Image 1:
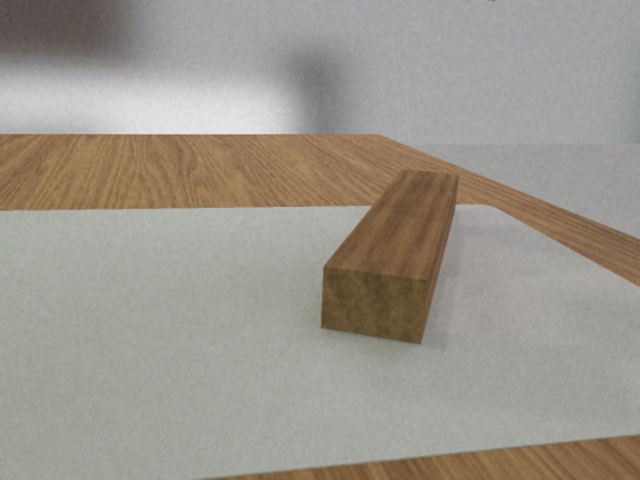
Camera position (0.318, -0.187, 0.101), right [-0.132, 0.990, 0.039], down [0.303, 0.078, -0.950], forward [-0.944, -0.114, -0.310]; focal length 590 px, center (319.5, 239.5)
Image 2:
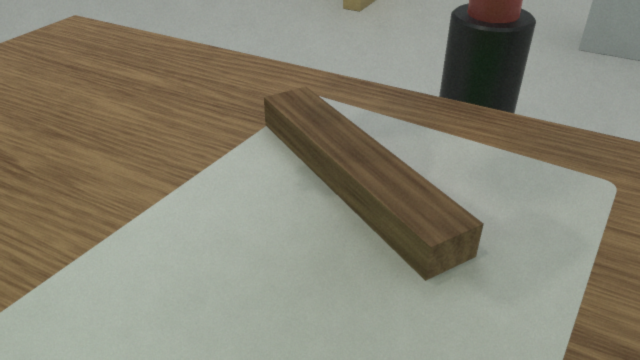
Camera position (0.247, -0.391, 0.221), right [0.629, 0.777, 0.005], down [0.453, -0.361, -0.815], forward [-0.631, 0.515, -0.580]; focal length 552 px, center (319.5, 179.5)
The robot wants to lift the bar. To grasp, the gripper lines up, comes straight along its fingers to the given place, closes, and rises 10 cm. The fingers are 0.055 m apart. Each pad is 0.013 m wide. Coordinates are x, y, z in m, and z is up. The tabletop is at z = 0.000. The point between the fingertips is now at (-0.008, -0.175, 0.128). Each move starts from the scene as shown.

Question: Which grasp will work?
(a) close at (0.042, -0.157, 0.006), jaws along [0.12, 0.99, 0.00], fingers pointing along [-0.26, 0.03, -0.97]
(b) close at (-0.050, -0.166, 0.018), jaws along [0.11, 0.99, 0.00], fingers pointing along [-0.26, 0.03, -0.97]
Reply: (b)

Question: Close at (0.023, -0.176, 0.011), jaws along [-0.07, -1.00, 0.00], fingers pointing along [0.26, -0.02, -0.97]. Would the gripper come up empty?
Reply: No
